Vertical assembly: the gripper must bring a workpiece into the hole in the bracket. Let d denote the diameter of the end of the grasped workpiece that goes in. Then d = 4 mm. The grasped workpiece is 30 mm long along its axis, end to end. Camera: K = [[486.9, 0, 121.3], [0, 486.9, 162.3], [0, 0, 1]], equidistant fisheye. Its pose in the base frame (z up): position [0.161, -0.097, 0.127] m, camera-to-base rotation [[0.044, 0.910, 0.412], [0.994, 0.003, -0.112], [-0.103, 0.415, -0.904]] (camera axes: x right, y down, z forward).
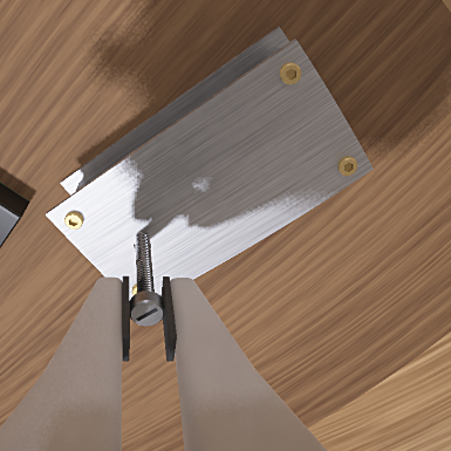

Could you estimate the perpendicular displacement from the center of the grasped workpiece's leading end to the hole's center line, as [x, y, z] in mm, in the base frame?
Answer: [2.8, -0.1, 0.0]

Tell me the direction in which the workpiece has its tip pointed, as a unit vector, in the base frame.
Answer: [-0.01, -0.10, -0.99]

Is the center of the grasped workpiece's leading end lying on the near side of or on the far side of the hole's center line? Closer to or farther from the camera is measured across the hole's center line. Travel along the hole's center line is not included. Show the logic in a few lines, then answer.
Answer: Tip at (142, 237), hole at (142, 245)
Gap along the axis ≈ 0.3 mm
Pushed straight in, it lands at (142, 237)
Its miss has a component of 8.6 px to the near side
Scale that way ≈ 3.14 px/mm
Offset = 8.6 / 3.14 = 2.7 mm
So: Near side

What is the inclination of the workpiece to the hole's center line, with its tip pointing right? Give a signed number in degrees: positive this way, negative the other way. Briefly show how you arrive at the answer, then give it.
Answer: Tip at (142, 237)
20 mm back along its center line: (145, 286)
If it were straight, that would be at (136, 285)
The difference has a component of 8.8 px right
At about 4.4 px/mm, that's 8.8 / 4.4 = 2.0 mm
Its back end leans asin(2.0 / 20) = 6° that way, so its tip points left
So: -6

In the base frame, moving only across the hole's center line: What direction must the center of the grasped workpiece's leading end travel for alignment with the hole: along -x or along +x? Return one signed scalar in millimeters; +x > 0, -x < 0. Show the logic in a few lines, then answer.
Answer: Move right ≈ 0.2 mm, along [0.12, 0.99, 0.00]
Move to the far side ≈ 2.8 mm, along [0.99, -0.12, 0.00]
x: 0.2 × 0.12 + 2.8 × 0.99 = 2.8 mm
So: 2.8

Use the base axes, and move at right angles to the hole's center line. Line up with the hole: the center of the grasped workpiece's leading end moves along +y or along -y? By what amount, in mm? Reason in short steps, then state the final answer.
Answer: Move right ≈ 0.2 mm, along [0.12, 0.99, 0.00]
Move to the far side ≈ 2.8 mm, along [0.99, -0.12, 0.00]
y: 0.2 × 0.99 + 2.8 × -0.12 = -0.1 mm
So: 0.1 mm -y

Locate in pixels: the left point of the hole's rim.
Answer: (133, 244)

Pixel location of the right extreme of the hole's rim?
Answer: (151, 246)

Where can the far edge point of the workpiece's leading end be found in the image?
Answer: (141, 243)

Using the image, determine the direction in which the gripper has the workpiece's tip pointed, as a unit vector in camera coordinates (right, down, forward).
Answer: [0.00, -0.42, 0.91]

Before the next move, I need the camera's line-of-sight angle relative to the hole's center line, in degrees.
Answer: 34
